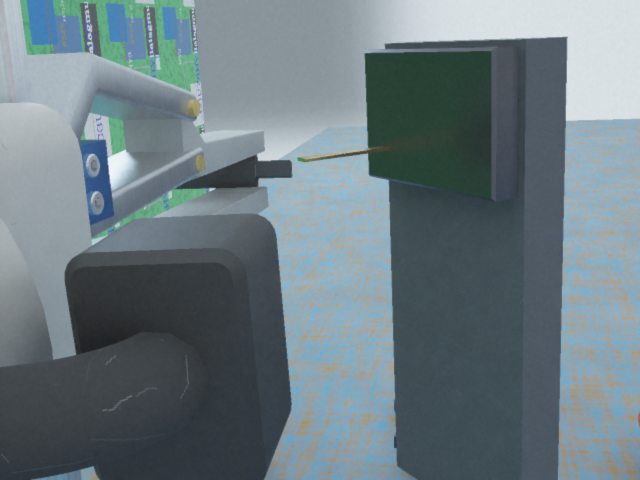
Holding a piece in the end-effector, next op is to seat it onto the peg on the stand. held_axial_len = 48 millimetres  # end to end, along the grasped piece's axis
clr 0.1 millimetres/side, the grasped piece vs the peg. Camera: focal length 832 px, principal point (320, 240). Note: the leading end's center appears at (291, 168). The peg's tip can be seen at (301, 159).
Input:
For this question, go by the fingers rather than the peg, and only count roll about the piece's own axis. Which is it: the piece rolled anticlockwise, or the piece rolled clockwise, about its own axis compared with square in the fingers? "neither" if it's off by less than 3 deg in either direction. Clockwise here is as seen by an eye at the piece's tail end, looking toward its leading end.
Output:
Anticlockwise
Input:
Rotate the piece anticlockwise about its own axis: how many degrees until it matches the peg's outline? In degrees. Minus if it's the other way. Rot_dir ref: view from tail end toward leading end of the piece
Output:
-12
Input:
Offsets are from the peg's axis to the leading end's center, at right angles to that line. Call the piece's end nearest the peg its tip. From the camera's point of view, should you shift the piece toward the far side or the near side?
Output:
The far side
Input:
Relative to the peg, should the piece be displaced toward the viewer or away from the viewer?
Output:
Away from the viewer
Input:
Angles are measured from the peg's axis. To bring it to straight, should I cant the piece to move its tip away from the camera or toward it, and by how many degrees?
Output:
Tip away from the camera, 32°
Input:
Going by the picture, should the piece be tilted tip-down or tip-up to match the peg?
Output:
tip-up
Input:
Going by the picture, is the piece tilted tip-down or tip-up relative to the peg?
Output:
tip-down
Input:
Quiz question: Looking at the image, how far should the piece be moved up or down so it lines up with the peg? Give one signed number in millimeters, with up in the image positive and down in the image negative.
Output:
+3 mm
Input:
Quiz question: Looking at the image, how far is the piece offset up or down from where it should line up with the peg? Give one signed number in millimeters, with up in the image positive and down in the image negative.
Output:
-3 mm
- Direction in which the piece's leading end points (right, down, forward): [1.00, -0.03, -0.03]
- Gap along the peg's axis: 5 mm
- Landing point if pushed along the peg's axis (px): (304, 167)
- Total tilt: 33 deg
